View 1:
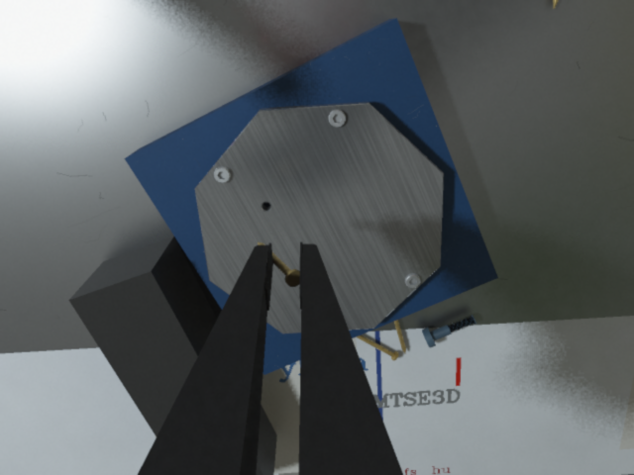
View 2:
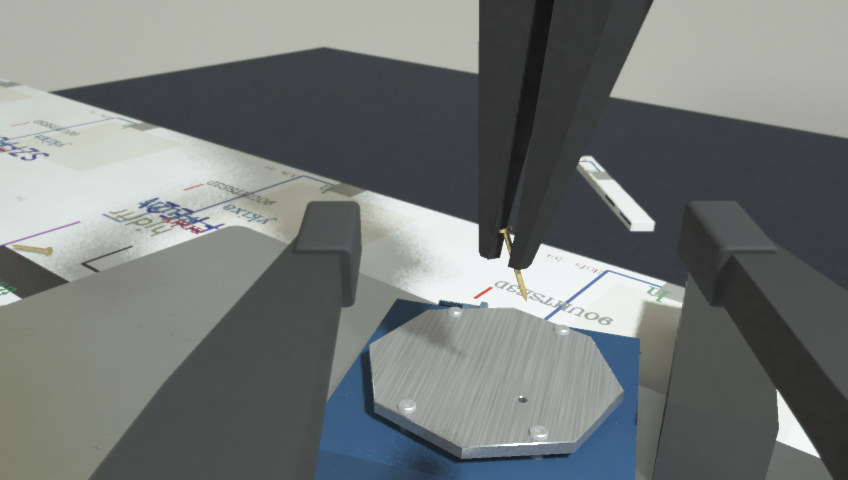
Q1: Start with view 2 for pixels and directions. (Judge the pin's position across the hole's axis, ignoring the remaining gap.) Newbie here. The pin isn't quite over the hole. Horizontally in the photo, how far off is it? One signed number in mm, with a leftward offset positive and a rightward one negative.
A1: +2 mm
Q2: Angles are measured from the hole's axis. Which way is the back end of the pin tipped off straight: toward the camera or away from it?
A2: The back end is tipped away from the camera.
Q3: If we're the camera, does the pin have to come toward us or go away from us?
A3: away from us
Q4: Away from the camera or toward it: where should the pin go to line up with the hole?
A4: Away from it
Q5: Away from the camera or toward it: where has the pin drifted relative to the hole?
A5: Toward it
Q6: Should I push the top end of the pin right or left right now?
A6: Right
